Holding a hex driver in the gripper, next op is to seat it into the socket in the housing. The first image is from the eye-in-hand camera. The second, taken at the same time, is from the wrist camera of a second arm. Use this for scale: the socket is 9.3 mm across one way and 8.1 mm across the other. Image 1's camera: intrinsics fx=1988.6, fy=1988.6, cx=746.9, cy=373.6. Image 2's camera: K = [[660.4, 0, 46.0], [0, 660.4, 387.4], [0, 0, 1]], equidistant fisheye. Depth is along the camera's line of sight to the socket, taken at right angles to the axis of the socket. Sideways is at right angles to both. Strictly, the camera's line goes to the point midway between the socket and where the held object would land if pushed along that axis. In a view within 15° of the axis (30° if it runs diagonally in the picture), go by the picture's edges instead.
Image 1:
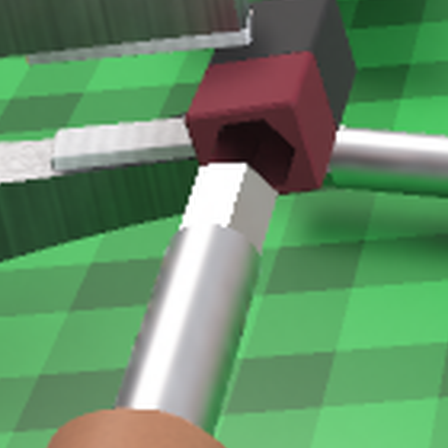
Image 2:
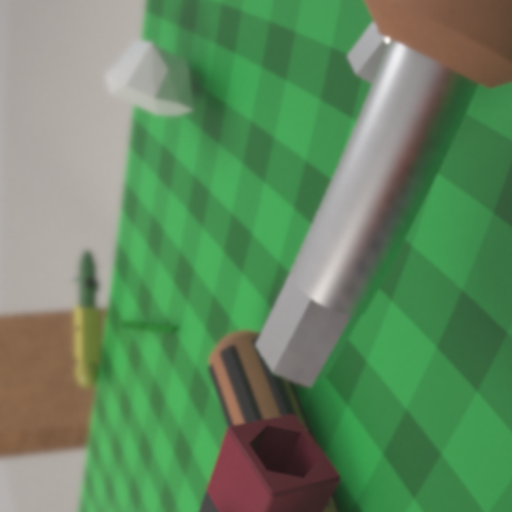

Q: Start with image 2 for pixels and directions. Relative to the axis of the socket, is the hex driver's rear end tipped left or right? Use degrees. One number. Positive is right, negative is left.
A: +8
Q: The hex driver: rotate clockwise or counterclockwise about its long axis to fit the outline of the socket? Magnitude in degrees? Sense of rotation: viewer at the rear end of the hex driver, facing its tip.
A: Counterclockwise, 4°
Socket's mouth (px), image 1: x=253, y=155
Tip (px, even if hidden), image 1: x=235, y=191
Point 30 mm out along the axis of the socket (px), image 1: x=194, y=315
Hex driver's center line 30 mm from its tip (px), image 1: x=168, y=407
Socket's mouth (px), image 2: x=284, y=450
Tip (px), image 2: x=289, y=363
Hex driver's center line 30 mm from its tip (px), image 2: x=412, y=112
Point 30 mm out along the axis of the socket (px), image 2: x=366, y=231
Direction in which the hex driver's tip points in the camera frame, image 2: [-0.21, 0.74, 0.64]
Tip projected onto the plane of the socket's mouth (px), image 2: x=259, y=446
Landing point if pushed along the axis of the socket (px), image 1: x=258, y=128
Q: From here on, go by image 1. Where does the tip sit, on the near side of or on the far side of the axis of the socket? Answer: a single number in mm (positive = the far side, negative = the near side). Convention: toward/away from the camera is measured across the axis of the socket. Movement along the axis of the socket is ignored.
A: -3.3
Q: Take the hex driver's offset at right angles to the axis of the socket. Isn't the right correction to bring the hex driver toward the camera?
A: No
